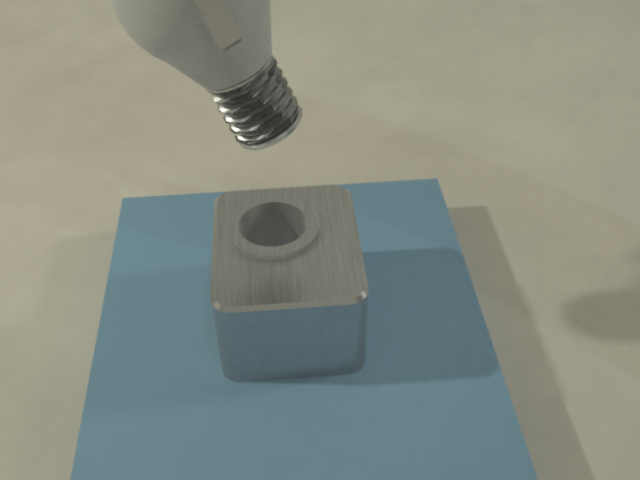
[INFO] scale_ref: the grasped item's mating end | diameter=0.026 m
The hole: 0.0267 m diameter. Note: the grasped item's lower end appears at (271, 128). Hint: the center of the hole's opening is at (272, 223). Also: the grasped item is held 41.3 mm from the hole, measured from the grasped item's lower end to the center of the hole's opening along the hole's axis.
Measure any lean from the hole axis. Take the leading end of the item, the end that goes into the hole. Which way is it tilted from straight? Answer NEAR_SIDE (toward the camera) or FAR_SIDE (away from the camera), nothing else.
NEAR_SIDE
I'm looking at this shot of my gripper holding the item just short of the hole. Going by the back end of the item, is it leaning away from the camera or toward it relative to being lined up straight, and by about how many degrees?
Away from the camera, 3.9°
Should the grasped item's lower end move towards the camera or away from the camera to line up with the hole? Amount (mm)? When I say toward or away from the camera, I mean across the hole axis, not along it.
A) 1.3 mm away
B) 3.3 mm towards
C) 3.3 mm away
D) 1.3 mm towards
B
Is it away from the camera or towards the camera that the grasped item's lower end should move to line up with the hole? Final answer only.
Towards
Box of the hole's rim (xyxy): [238, 202, 307, 246]
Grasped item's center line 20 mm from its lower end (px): (245, 81)
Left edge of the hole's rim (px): (238, 226)
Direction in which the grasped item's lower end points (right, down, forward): [0.41, 0.70, 0.59]
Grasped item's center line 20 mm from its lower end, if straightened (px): (267, 78)
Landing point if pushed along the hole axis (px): (277, 217)
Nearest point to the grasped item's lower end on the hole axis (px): (266, 134)
